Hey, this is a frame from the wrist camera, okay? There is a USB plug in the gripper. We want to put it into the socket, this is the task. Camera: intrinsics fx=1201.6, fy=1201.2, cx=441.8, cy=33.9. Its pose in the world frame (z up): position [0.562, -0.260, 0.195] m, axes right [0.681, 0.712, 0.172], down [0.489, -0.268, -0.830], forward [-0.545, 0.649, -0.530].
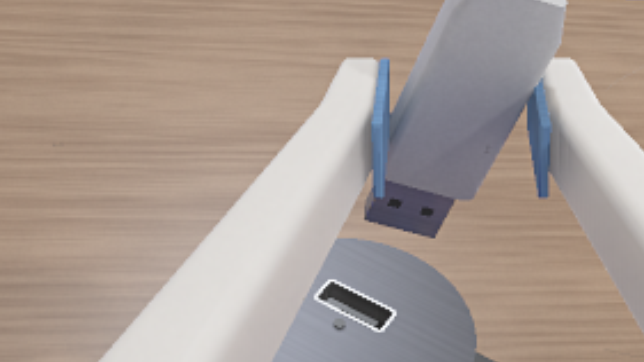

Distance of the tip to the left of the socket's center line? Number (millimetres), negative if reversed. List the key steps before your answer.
Tip at (399, 220), socket at (355, 305)
Gap along the axis ≈ 19.5 mm
Pushed straight in, it lands at (382, 306)
Its miss has a component of 26.5 px to the right
Scale that way ≈ 5.94 px/mm
Offset = 26.5 / 5.94 = 4.5 mm
Final answer: -4.5

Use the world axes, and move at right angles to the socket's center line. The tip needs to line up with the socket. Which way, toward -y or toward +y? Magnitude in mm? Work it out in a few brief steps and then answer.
Move to the right ≈ -4.5 mm, along [0.75, 0.66, 0.00]
Move away from the viewer ≈ -0.9 mm, along [-0.66, 0.75, 0.00]
y: -4.5 × 0.66 + -0.9 × 0.75 = -3.6 mm
Final answer: 3.6 mm -y

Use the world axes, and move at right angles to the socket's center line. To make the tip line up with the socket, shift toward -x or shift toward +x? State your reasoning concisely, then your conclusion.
Move to the right ≈ -4.5 mm, along [0.75, 0.66, 0.00]
Move away from the viewer ≈ -0.9 mm, along [-0.66, 0.75, 0.00]
x: -4.5 × 0.75 + -0.9 × -0.66 = -2.8 mm
Final answer: -x

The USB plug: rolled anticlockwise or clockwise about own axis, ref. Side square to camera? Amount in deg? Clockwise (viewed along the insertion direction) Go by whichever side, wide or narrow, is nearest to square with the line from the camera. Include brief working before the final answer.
Across its tip, its midline runs from (364, 210) to (434, 229)
Square to the camera, that would run from (366, 202) to (432, 237)
So it's rolled about 18° anticlockwise
Final answer: 18° anticlockwise

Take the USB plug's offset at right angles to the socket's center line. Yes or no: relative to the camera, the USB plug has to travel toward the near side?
Yes

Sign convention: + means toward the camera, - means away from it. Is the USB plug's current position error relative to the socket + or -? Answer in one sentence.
The error is -.

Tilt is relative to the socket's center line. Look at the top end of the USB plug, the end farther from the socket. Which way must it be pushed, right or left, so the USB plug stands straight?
Left

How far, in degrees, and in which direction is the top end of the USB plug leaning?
11° to the right

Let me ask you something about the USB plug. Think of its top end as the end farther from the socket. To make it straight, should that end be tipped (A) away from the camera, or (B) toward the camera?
A

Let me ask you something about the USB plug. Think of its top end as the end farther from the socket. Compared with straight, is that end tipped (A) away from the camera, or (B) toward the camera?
B

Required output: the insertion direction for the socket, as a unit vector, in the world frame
[0.00, 0.00, -1.00]

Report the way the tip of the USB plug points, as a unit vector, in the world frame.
[-0.20, -0.06, -0.98]

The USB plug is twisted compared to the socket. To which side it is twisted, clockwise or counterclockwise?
Counterclockwise

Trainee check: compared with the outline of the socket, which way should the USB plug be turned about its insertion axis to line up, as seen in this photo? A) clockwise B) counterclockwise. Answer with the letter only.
A

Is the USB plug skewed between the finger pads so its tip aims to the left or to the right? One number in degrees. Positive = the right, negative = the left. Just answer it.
-21

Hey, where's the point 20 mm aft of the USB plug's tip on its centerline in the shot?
(443, 135)

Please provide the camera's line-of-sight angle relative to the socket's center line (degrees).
45

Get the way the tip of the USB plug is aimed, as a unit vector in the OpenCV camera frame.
[-0.35, 0.73, 0.59]

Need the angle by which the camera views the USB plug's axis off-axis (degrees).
45

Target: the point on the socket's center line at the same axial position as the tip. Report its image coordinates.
(371, 218)
